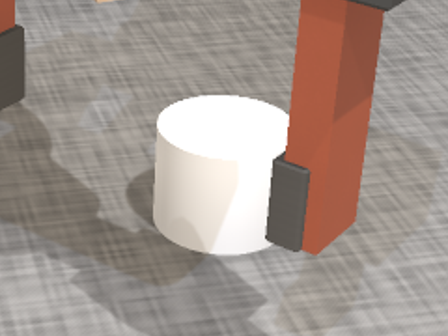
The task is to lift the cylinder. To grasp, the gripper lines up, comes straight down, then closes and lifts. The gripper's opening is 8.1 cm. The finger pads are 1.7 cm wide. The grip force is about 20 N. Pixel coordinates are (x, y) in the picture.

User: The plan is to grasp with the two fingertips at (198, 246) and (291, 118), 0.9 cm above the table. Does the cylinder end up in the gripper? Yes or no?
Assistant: Yes
